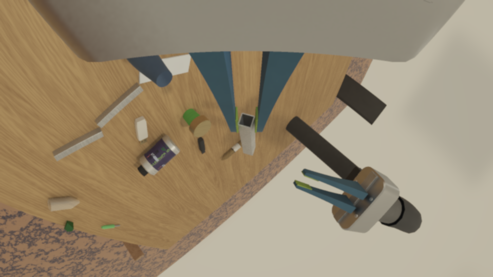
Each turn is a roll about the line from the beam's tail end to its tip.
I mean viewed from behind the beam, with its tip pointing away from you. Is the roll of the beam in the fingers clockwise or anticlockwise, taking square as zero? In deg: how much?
17° clockwise

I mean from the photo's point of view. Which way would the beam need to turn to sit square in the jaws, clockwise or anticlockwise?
anticlockwise

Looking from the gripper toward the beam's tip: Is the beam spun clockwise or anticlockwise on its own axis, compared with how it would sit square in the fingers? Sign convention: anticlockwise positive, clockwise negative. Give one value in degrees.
-17
